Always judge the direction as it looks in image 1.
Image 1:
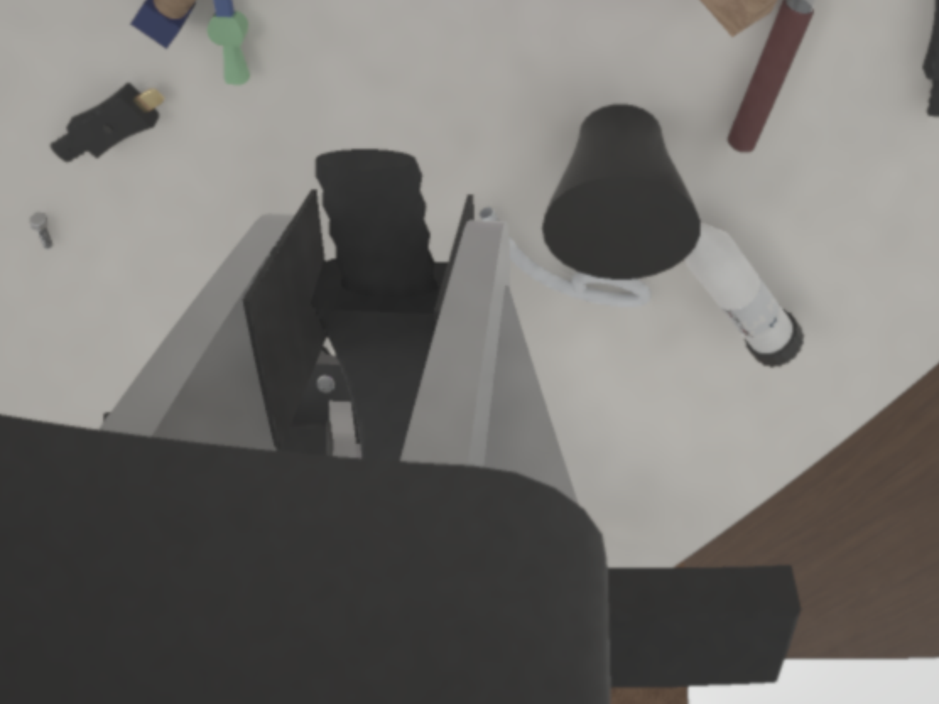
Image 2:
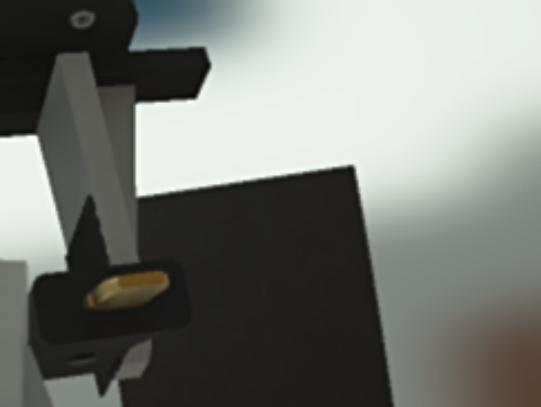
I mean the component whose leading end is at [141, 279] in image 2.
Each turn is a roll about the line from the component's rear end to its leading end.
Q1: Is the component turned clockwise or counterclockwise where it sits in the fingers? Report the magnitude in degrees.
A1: 0 deg

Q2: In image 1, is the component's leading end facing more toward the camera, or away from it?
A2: Away
